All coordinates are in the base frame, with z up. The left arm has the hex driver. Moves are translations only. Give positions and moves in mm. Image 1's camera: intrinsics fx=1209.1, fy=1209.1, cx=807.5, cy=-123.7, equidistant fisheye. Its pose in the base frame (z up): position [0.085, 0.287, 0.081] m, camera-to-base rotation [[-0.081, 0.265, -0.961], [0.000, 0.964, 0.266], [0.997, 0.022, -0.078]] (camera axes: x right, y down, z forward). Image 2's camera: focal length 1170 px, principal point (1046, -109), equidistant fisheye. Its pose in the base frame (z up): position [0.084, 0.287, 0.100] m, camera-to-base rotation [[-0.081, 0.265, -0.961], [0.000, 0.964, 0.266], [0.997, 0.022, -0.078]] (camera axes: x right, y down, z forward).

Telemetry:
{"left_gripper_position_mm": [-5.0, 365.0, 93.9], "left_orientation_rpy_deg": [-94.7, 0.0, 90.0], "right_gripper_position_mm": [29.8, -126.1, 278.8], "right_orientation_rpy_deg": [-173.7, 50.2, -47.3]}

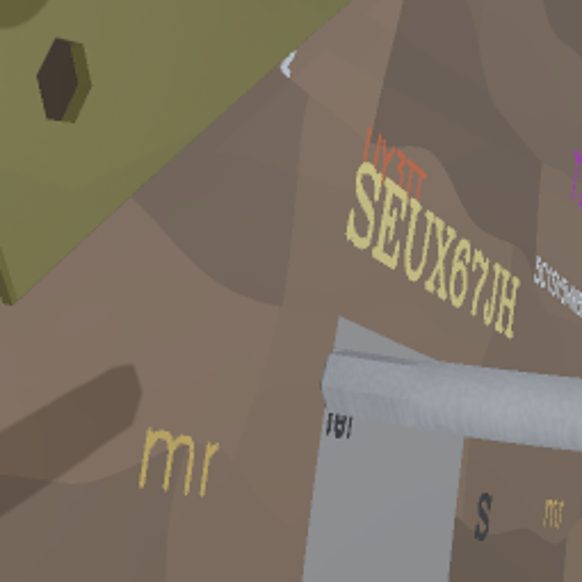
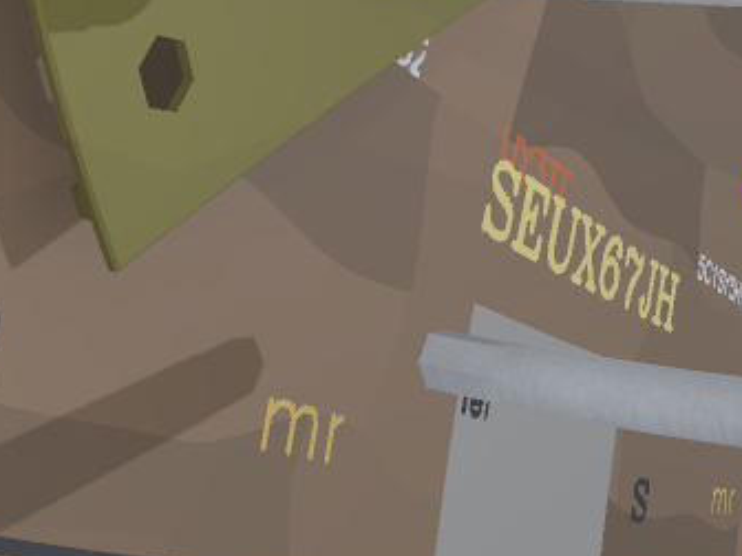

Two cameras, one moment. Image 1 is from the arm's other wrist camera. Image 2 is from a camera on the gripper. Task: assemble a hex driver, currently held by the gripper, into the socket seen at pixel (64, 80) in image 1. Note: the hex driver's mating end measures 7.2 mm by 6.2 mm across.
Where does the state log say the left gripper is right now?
[-5.0, 365.0, 93.9]
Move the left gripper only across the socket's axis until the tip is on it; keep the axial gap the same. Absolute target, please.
[12.5, 324.2, 93.9]
